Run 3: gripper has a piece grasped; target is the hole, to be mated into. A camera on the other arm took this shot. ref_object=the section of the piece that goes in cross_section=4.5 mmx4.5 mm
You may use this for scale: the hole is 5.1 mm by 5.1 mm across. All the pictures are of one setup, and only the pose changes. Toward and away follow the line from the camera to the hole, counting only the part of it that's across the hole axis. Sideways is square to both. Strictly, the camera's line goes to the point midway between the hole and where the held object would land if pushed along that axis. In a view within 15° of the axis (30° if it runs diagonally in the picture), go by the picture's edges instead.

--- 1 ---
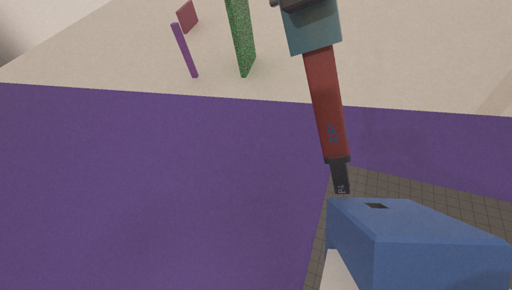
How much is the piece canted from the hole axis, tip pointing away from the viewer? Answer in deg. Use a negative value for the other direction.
24
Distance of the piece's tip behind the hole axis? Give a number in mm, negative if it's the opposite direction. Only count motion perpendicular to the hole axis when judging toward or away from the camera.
1.8
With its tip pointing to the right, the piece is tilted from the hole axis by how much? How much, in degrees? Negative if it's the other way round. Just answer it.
9

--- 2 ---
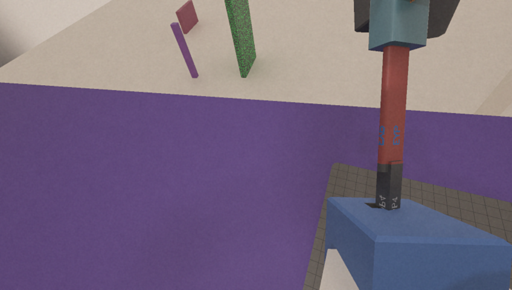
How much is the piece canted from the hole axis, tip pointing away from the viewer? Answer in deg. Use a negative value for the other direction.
5
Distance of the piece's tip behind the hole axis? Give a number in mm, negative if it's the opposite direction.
-0.9
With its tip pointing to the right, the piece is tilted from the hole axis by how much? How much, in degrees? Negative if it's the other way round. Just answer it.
0

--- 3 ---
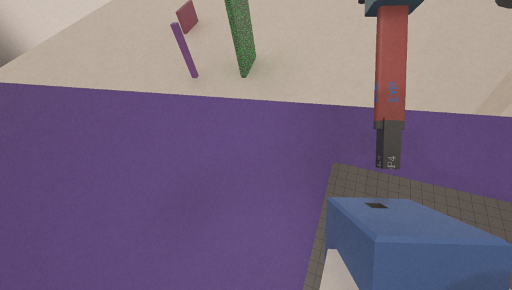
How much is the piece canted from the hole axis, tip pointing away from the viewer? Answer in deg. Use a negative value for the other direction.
-2
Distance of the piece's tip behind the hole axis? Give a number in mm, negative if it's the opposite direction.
-4.1
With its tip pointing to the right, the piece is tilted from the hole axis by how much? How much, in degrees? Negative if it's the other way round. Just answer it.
1

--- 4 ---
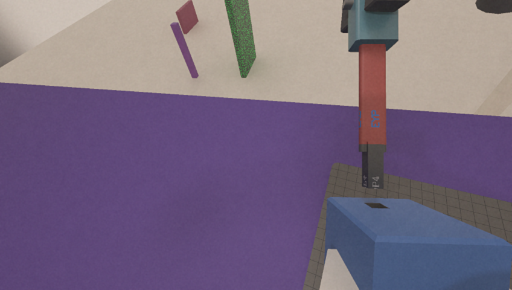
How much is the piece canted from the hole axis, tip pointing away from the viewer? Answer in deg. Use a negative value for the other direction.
-5
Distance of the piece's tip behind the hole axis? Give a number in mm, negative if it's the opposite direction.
0.1
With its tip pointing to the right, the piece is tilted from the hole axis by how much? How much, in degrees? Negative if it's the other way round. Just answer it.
3

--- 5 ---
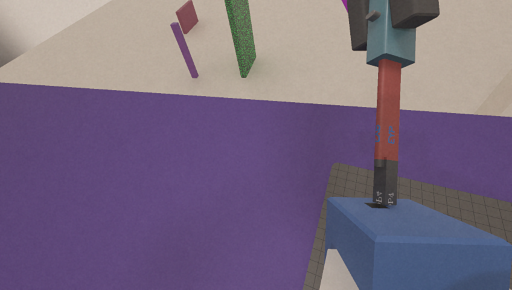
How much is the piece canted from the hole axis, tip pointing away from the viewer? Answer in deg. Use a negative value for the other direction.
-8
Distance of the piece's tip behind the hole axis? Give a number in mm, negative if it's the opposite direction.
1.4
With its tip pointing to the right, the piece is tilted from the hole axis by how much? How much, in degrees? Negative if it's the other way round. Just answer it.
1

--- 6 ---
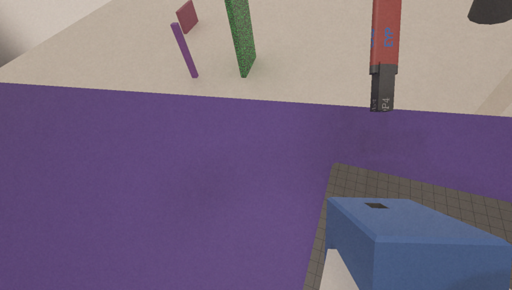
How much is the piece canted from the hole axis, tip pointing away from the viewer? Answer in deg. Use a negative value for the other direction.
0
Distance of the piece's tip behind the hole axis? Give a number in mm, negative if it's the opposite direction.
0.0
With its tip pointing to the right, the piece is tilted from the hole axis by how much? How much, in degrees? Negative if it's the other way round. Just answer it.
0

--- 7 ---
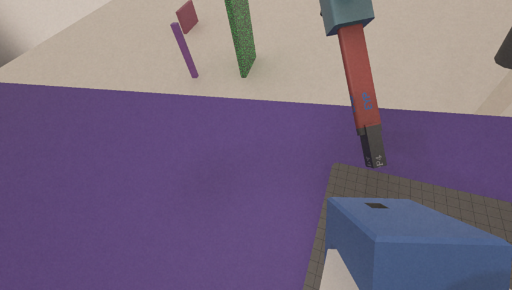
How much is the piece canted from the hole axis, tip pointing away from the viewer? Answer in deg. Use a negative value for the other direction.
7
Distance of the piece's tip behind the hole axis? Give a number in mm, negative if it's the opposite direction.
5.1
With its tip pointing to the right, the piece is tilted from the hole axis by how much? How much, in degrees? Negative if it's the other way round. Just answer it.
12

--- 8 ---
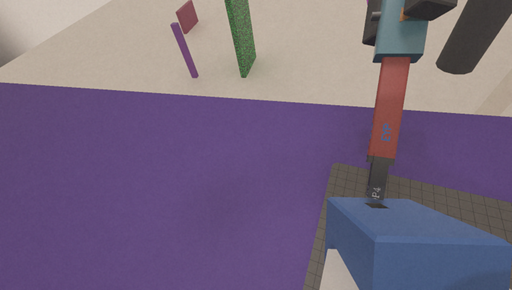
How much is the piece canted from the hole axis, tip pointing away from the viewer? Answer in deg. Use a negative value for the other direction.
-4
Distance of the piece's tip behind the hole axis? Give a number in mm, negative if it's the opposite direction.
4.1
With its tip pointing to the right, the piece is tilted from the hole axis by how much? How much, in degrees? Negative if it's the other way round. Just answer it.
-5
